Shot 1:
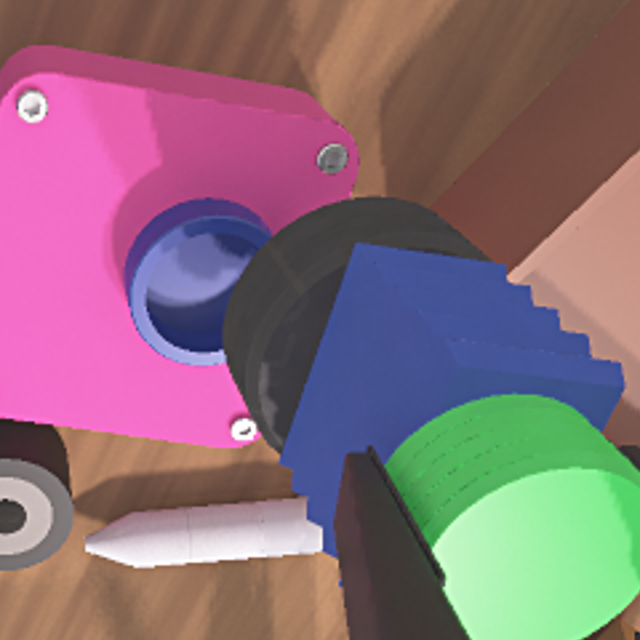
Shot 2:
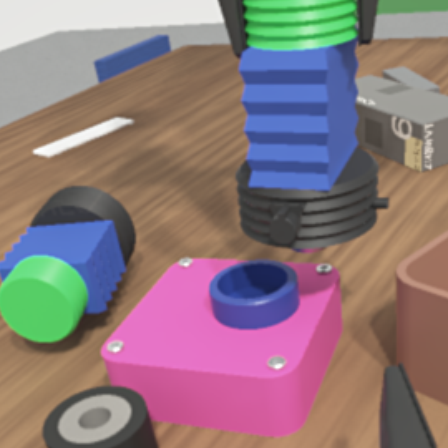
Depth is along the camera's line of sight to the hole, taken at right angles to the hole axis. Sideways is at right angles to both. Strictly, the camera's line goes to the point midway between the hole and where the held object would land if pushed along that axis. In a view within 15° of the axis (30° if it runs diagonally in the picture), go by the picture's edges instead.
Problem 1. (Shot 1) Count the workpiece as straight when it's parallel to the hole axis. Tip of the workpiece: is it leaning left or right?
Left.
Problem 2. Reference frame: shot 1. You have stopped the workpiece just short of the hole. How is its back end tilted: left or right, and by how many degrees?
Right, 2°
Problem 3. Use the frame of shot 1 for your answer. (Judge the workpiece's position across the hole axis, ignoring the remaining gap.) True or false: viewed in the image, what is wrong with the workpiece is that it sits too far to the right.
True
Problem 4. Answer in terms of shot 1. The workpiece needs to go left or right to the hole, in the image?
Left
